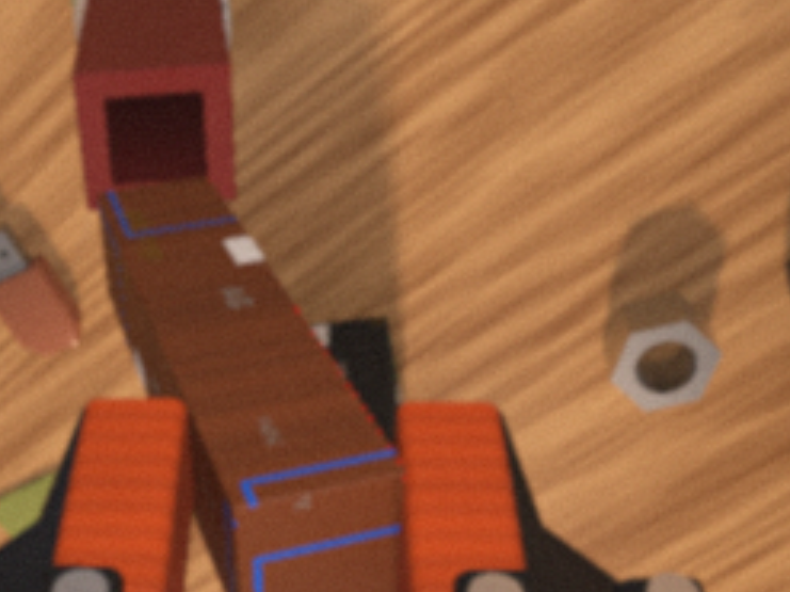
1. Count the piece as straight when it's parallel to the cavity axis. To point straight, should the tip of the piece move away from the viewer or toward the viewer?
toward
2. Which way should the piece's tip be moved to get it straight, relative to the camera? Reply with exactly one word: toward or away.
toward
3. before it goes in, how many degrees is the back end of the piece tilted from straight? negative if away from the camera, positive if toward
+6°
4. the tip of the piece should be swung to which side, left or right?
right
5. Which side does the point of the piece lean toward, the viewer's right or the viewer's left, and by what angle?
The viewer's left, 11°
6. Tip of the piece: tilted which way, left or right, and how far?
11° to the left
